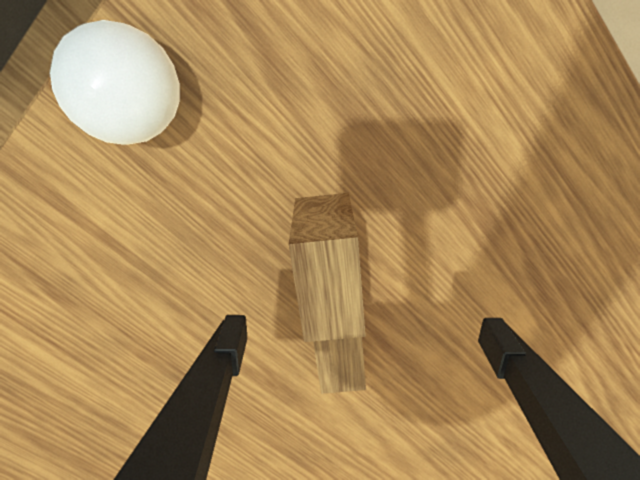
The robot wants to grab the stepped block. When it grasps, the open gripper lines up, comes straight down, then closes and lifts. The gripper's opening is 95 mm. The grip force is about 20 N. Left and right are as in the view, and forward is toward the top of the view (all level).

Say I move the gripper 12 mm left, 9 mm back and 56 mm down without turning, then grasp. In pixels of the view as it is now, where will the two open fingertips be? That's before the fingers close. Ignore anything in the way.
(242, 274) and (417, 276)

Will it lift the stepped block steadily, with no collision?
Yes

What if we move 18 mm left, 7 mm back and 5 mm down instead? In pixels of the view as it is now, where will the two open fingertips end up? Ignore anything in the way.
(208, 334) and (431, 336)

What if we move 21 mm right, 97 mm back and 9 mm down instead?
(302, 462) and (480, 463)
